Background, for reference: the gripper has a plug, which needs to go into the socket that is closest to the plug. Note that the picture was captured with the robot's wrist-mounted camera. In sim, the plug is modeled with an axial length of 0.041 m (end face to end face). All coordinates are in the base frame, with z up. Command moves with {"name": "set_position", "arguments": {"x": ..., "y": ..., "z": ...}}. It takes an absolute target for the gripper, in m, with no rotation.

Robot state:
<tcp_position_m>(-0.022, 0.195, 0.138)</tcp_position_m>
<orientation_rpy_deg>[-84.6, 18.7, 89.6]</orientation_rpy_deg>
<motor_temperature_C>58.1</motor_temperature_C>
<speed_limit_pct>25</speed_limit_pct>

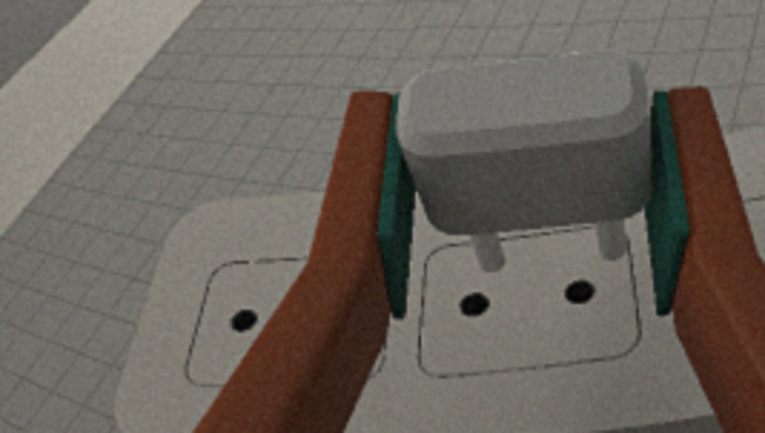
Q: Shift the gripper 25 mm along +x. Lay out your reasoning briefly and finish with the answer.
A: Now at (-0.022, 0.195, 0.138)
Move by (0.025, 0.000, 0.000)
x: -0.022 + 0.025 = 0.003
y: 0.195 + 0.000 = 0.195
z: 0.138 + 0.000 = 0.138
Answer: {"name": "set_position", "arguments": {"x": 0.003, "y": 0.195, "z": 0.138}}
